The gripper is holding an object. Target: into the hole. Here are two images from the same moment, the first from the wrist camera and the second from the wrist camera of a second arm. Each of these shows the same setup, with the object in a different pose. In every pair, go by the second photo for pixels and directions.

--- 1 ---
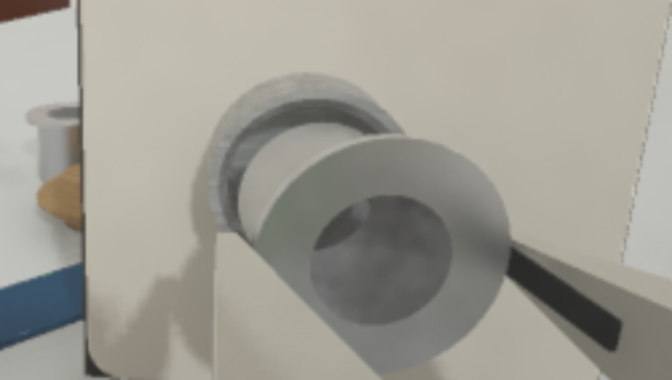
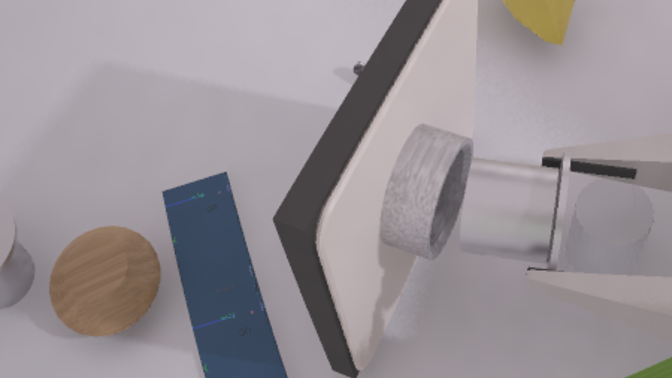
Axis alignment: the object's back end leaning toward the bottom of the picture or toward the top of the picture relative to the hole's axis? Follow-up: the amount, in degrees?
10° up
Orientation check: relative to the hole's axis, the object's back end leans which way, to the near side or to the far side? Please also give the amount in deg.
5° to the far side
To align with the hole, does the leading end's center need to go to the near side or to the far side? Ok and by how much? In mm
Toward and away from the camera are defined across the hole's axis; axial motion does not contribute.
0.1 mm to the near side
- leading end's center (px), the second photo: [467, 204]
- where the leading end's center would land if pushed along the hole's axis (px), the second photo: [451, 199]
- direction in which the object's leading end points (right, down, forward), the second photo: [-0.99, -0.13, 0.07]
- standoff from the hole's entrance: 5.1 mm

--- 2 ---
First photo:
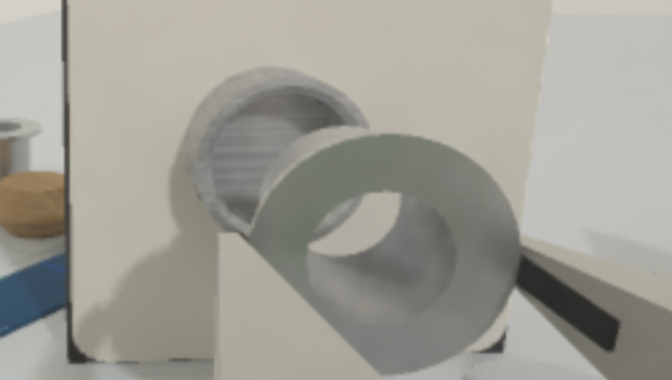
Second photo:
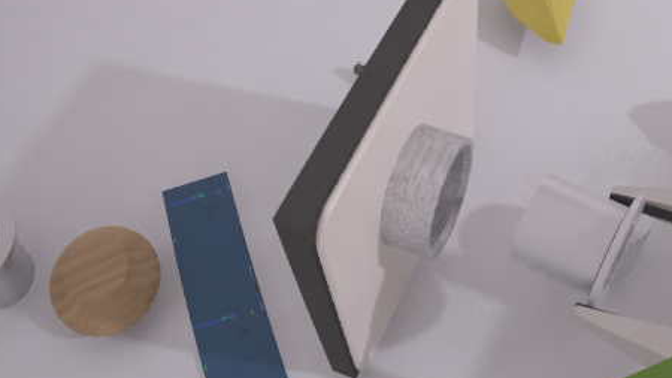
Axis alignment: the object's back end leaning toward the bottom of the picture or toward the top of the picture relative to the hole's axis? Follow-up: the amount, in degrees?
7° down
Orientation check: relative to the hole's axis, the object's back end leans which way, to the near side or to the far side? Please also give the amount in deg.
5° to the near side
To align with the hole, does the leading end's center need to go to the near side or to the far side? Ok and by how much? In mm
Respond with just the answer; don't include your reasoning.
1.2 mm to the near side
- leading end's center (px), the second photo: [532, 217]
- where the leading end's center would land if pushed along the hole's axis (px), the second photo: [454, 193]
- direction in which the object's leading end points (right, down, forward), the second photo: [-0.88, -0.37, 0.30]
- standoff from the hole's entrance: 24.4 mm

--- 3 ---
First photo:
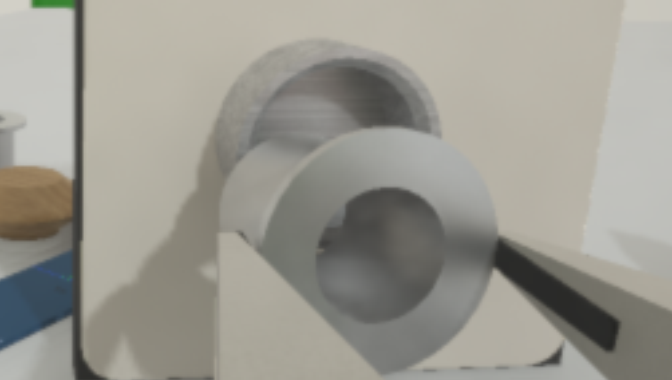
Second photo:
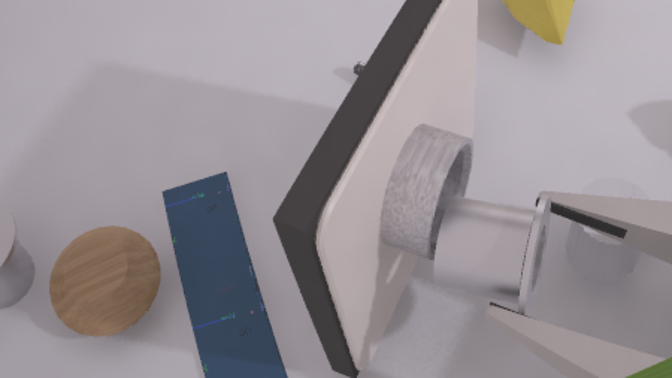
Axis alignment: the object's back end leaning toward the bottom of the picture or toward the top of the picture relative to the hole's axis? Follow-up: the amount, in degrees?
7° up
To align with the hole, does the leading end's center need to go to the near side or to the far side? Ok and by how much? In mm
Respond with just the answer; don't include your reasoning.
4.7 mm to the near side
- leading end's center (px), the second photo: [447, 242]
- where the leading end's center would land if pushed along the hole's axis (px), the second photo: [441, 240]
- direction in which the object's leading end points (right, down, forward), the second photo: [-0.97, -0.15, 0.18]
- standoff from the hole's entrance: 1.9 mm
